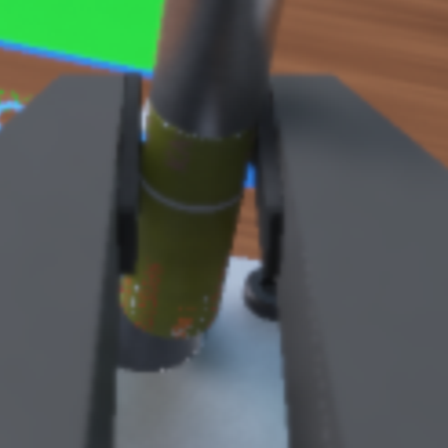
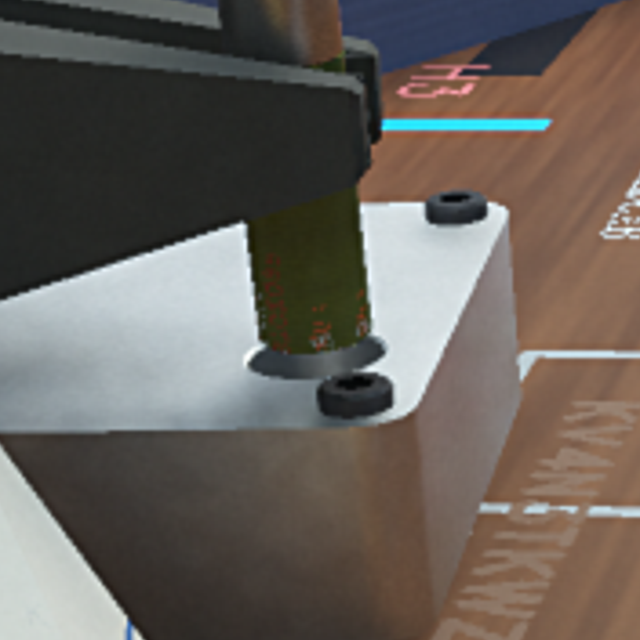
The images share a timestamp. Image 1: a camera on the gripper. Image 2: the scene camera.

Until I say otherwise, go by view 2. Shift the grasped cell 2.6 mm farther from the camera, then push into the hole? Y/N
No. Tilt the grasped cell's top 2 degrees farther from the camera, pivoting on its tip. Then make that move, and push it straight in.
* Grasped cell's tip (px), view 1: [169, 302]
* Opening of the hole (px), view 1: [143, 322]
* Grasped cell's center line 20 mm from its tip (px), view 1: [195, 157]
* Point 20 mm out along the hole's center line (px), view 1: [159, 179]
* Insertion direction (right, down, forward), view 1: [-0.09, 0.84, 0.53]
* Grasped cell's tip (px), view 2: [316, 335]
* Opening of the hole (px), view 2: [315, 353]
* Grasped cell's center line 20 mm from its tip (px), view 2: [292, 126]
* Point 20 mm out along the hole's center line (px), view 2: [293, 145]
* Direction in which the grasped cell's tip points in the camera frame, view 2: [0.07, 0.89, 0.45]
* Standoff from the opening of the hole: 2.7 mm
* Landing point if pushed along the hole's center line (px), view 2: [319, 362]
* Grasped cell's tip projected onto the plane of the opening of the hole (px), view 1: [167, 320]

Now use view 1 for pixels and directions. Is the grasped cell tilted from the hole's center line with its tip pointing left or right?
Left
